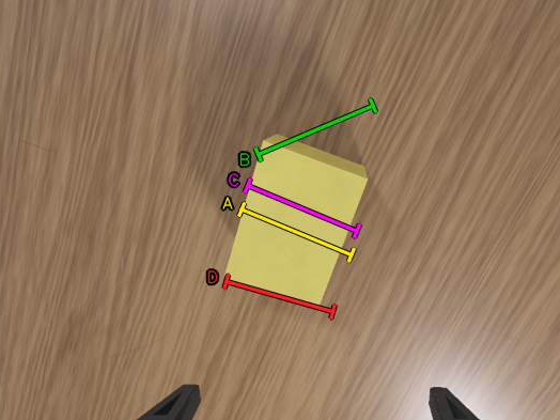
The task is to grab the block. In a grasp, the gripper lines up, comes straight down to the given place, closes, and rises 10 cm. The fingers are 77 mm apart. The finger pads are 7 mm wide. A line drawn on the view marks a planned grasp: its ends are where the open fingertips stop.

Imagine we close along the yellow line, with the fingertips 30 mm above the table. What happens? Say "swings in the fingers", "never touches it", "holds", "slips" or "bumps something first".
holds
